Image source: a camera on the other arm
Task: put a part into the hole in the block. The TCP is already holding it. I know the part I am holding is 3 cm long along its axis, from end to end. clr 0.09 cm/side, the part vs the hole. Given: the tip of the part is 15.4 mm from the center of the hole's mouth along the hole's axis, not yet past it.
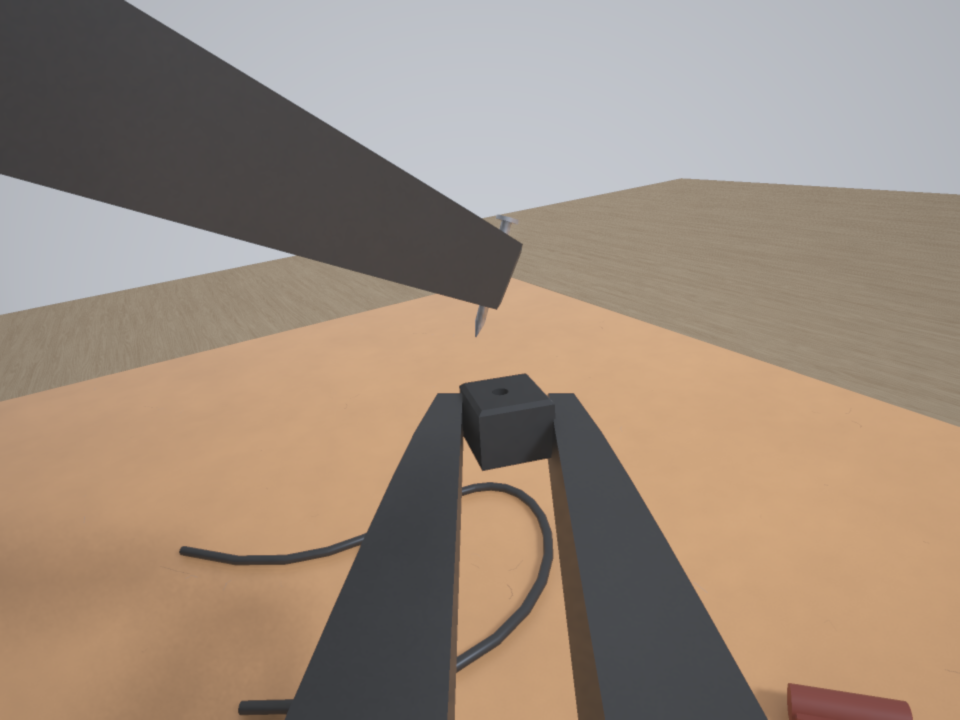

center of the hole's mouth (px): [500, 391]
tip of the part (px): [475, 337]
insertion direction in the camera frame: [0.06, 0.93, 0.36]
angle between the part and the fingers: 83°
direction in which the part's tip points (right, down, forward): [-0.26, 0.95, 0.16]
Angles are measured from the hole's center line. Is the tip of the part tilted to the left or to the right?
The tip is tilted to the left.
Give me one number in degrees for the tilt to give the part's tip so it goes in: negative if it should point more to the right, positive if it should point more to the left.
-18°
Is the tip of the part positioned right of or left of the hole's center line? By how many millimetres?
left, 5.4 mm
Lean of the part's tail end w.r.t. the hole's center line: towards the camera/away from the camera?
away
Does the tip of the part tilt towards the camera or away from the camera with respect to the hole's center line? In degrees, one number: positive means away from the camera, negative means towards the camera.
-11
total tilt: 21°
